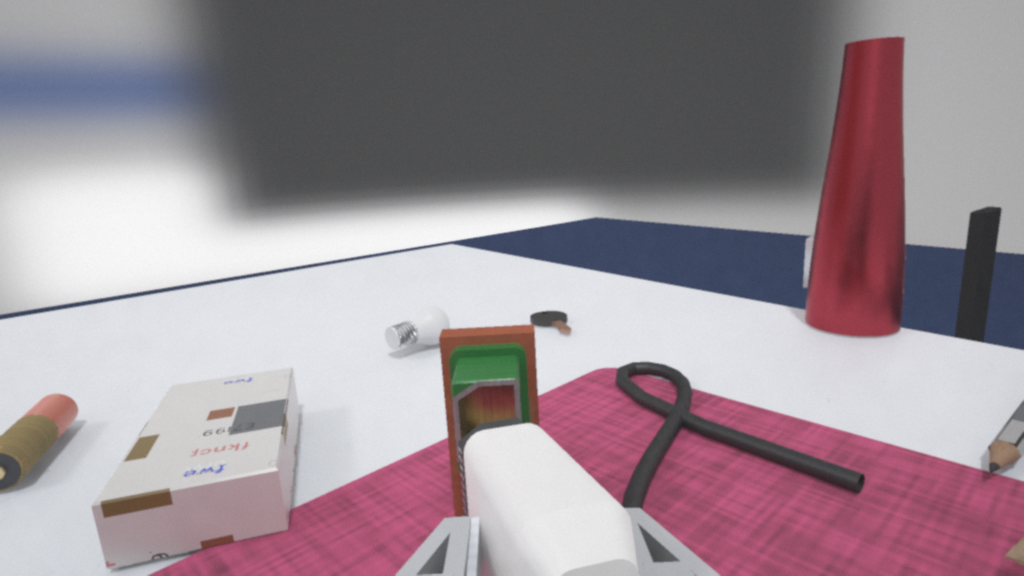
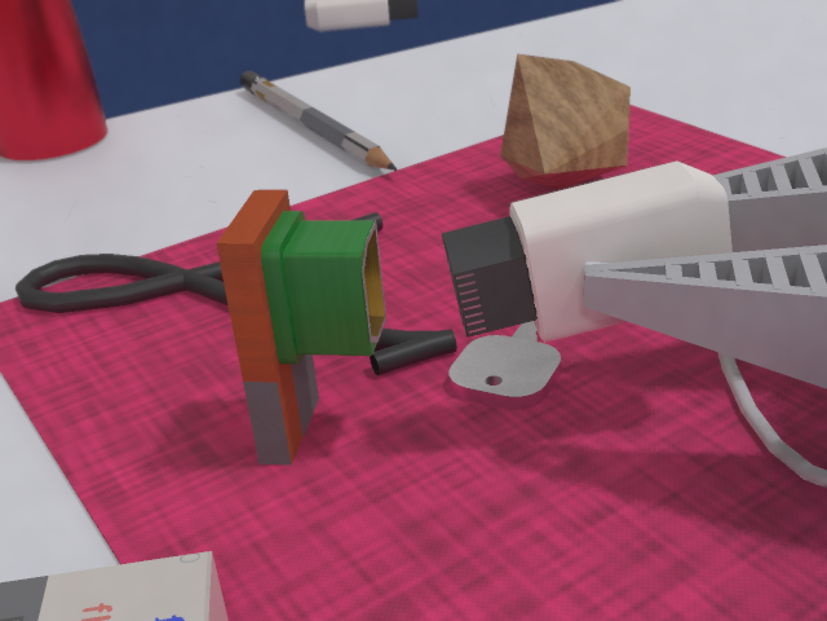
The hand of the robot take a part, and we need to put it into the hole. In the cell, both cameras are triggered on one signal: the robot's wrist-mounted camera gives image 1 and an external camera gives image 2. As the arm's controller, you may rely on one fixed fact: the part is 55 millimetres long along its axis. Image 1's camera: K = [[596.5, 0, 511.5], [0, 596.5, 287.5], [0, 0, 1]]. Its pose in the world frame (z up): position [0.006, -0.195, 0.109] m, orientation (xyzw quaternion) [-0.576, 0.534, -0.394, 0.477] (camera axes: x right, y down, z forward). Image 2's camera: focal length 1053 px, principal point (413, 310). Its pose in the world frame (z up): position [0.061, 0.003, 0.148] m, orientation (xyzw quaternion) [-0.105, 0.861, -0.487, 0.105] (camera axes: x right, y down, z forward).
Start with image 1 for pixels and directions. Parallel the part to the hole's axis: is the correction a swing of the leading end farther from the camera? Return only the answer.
No

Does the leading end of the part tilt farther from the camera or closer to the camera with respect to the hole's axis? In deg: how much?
Farther, 10 deg

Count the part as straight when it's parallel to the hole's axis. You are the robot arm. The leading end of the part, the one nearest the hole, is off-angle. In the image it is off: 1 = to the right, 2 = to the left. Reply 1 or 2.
2

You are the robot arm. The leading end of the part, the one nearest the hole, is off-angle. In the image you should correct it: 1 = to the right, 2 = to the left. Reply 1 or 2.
1

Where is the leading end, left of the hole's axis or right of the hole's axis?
Right

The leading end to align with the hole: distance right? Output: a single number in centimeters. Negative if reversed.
-0.12

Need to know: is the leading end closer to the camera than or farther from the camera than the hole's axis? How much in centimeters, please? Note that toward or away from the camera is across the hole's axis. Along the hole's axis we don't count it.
Farther, 0.10 cm

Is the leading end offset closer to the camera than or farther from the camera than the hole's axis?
Farther
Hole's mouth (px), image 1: (488, 428)
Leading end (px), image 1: (491, 471)
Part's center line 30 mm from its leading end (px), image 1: (535, 541)
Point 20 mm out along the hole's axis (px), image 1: (484, 475)
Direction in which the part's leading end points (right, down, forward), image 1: [-0.26, -0.07, 0.96]
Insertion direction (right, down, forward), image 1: [0.00, -0.23, 0.97]
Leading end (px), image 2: (455, 291)
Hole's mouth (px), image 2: (373, 288)
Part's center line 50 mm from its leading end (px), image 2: (698, 230)
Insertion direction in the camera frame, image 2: [-0.98, -0.02, 0.18]
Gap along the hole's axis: 1.65 cm
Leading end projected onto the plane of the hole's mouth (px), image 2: (375, 290)
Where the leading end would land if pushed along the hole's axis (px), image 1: (493, 432)
